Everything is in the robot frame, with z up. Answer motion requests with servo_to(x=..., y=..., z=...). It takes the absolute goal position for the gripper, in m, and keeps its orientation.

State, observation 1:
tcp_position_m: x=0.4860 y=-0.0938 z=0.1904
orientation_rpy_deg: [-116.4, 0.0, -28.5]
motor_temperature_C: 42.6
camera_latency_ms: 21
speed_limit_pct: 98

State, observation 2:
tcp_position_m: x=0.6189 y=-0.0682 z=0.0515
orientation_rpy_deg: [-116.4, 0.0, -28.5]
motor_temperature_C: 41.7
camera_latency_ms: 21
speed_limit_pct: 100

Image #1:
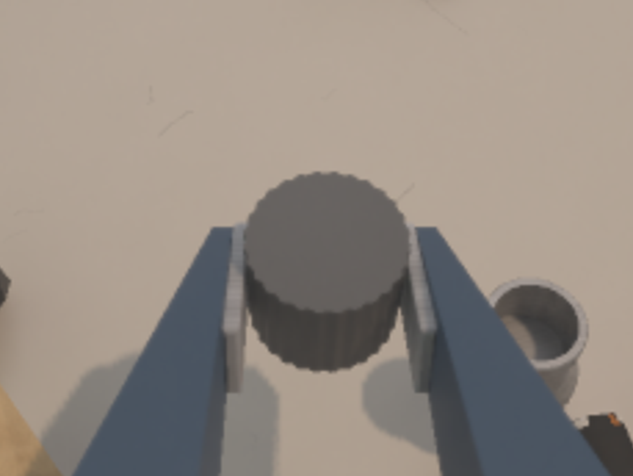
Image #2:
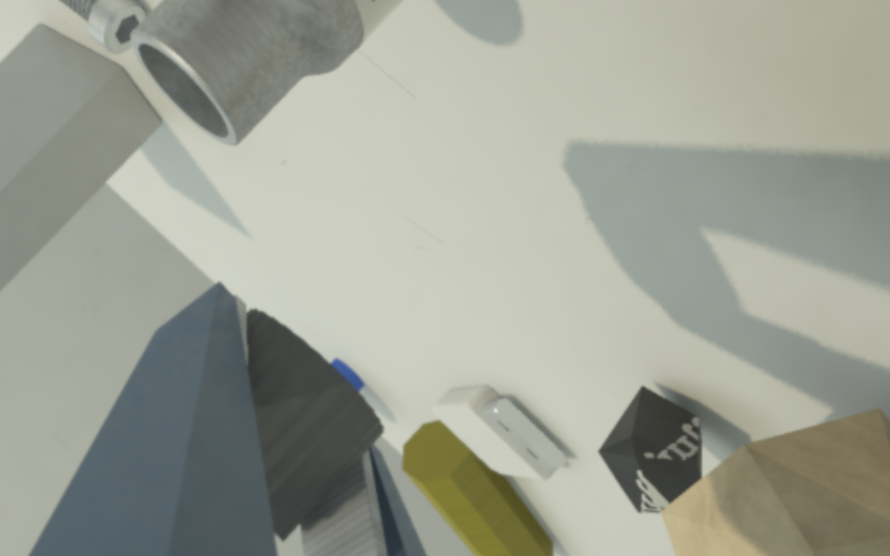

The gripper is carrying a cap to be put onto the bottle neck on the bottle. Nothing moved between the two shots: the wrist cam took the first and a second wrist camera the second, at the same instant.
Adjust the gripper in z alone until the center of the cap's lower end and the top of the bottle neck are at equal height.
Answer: servo_to(x=0.6189, y=-0.0682, z=0.0403)
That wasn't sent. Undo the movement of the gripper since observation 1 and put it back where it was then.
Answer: servo_to(x=0.4860, y=-0.0938, z=0.1904)
